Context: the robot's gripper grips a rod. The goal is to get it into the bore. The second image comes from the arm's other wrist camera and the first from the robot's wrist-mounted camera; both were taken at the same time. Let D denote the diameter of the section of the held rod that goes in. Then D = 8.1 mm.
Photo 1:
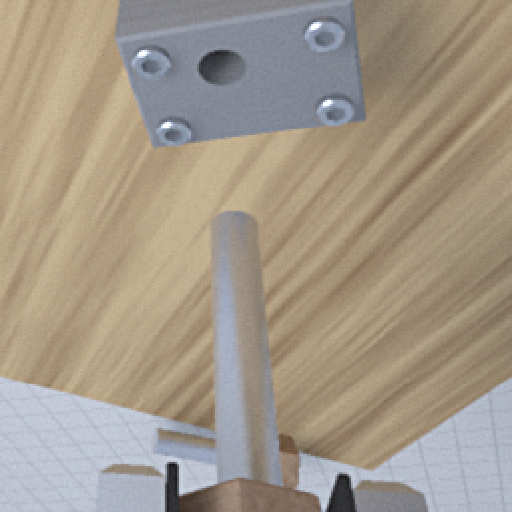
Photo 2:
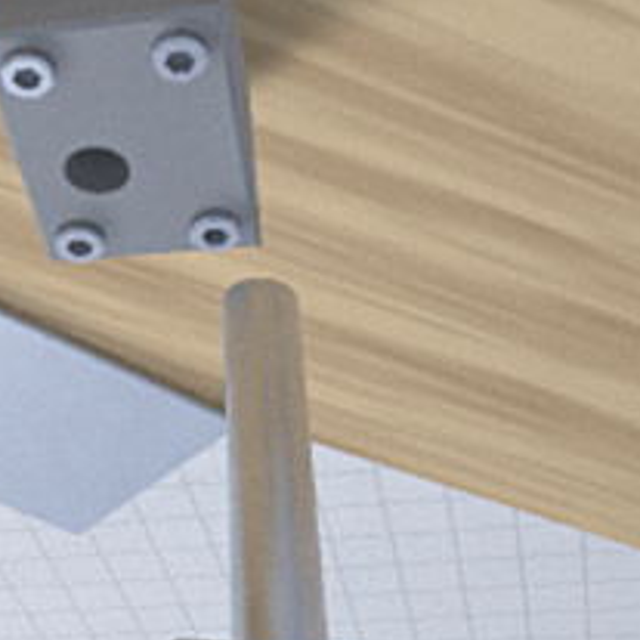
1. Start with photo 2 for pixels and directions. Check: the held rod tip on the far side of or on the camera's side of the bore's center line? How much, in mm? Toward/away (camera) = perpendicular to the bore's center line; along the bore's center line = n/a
Camera's side, 0.6 mm
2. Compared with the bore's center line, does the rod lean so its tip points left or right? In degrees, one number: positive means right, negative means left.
1
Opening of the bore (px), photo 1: (222, 67)
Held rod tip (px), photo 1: (233, 226)
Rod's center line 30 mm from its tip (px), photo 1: (245, 410)
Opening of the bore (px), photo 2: (96, 170)
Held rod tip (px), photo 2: (260, 301)
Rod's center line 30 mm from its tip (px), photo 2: (277, 591)
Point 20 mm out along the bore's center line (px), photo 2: (86, 305)
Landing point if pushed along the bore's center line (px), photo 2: (250, 170)
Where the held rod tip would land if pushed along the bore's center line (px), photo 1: (228, 141)
